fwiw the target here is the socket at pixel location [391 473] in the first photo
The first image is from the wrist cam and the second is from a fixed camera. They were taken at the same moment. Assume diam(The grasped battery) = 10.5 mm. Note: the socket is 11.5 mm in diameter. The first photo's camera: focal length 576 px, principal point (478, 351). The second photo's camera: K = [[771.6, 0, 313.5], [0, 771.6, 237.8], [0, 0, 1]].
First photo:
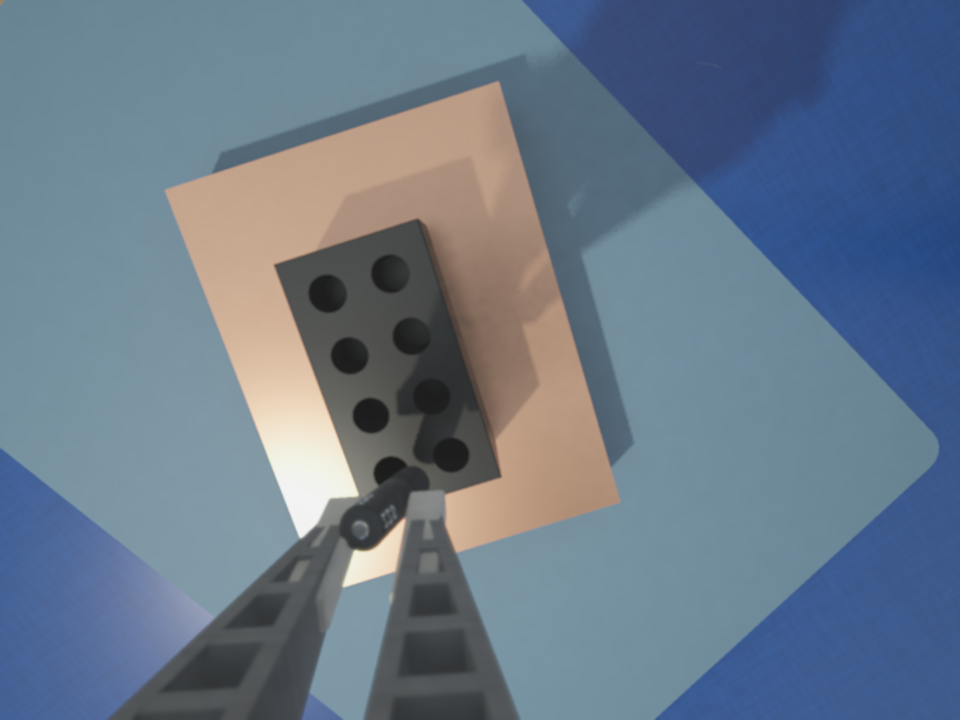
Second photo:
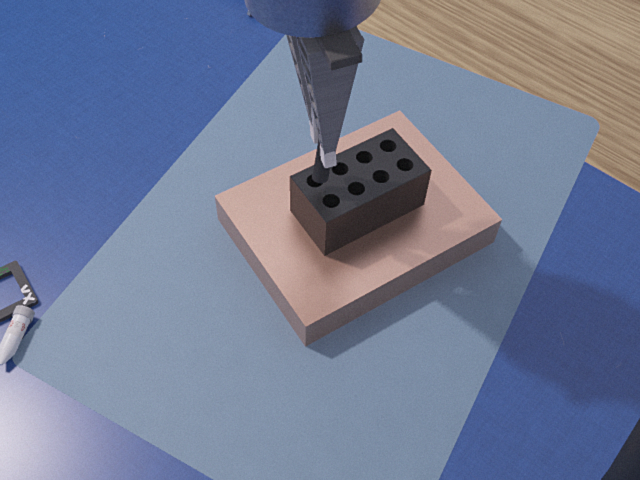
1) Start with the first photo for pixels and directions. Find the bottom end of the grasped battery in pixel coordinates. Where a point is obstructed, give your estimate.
(412, 483)

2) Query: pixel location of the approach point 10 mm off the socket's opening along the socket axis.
(387, 486)

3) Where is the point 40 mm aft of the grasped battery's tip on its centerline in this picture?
(367, 523)

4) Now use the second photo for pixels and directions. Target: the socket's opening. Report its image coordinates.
(314, 180)

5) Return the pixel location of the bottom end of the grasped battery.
(320, 178)

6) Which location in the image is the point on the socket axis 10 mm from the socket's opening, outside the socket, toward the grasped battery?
(315, 170)

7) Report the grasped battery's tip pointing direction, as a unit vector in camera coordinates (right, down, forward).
[-0.13, 0.72, 0.68]

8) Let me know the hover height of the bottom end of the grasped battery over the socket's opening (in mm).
11.0 mm

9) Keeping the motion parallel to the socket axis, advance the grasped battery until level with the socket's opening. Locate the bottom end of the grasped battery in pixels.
(319, 189)

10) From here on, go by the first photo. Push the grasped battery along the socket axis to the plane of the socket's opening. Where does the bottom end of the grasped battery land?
(415, 469)

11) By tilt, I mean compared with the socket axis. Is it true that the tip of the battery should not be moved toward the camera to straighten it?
No

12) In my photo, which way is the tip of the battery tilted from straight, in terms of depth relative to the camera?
Away from the camera

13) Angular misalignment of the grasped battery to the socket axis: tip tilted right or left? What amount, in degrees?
Right, 11.5 degrees

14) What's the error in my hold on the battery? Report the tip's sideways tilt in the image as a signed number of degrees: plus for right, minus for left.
11.5°

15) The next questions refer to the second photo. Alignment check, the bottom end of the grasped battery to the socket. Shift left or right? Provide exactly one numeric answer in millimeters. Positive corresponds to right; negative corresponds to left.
-3.2
